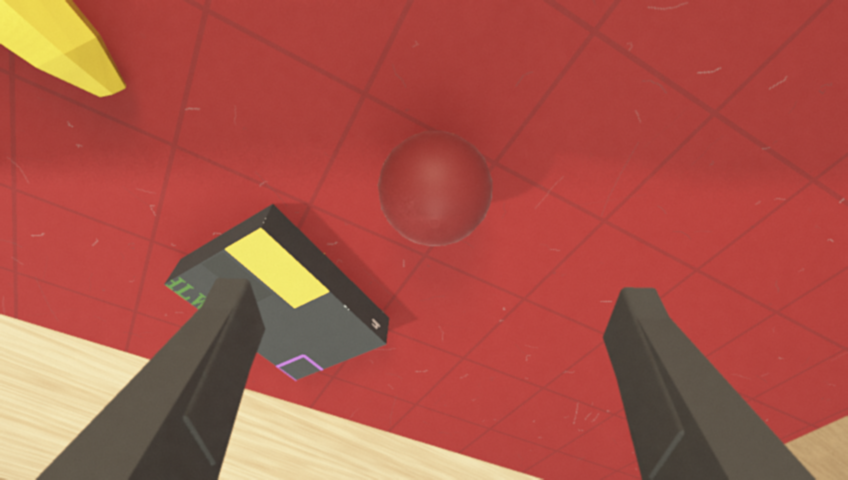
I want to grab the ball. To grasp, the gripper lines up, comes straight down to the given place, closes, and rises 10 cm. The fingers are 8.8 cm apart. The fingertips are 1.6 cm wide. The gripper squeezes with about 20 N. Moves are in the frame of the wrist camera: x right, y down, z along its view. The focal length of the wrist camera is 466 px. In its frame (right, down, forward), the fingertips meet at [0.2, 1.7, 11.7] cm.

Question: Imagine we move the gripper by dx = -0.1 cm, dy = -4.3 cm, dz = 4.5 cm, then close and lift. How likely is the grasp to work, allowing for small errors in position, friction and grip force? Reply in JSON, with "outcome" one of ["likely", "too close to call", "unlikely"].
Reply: {"outcome": "too close to call"}

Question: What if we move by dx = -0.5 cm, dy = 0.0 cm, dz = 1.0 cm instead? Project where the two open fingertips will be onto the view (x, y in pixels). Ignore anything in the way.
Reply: [252, 300] and [576, 307]

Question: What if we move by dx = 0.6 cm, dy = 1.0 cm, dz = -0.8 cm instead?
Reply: [273, 352] and [650, 361]
